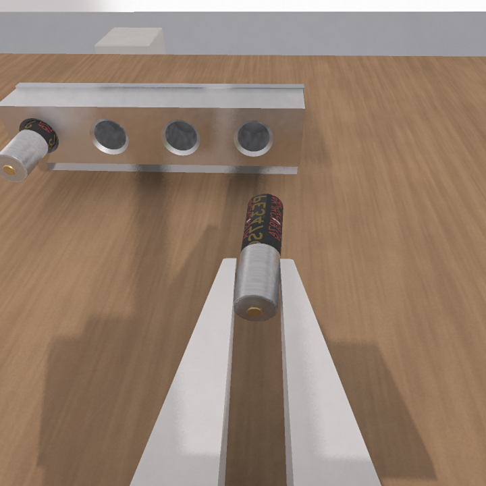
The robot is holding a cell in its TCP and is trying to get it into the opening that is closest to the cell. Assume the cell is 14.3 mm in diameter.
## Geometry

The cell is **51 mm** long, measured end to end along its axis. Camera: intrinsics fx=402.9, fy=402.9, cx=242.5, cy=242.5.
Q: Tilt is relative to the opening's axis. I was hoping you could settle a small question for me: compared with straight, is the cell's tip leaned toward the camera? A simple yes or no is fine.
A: Yes
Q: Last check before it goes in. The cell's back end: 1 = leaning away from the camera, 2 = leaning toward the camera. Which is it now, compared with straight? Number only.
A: 1
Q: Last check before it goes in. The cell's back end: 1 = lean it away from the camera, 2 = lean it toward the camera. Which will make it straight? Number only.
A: 2
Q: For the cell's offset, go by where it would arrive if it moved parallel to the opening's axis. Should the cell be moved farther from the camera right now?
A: No
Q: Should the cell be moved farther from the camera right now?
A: No
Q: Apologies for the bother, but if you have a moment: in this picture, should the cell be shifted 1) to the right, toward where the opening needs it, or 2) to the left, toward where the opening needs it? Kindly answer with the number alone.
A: 2
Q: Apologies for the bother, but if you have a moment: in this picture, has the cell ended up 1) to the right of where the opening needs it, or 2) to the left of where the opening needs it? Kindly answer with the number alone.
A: 1
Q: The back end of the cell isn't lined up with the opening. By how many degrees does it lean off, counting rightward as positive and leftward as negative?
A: -3°
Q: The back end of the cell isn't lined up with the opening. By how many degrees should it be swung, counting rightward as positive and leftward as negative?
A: +3°
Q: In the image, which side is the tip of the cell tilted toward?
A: Right
